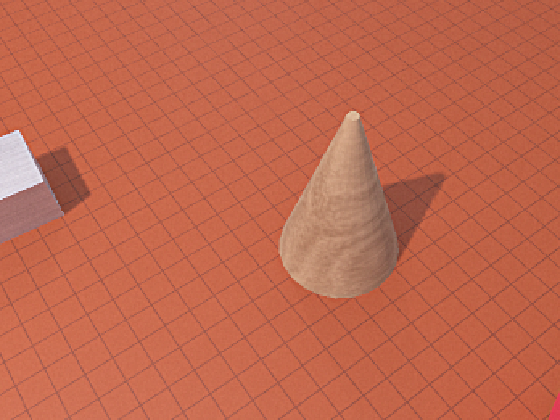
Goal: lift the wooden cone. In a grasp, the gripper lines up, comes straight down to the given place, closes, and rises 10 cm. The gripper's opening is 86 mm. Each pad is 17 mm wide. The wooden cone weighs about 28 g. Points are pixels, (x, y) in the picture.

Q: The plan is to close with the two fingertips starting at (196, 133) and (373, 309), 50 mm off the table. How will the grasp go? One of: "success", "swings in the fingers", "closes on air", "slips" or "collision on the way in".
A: closes on air
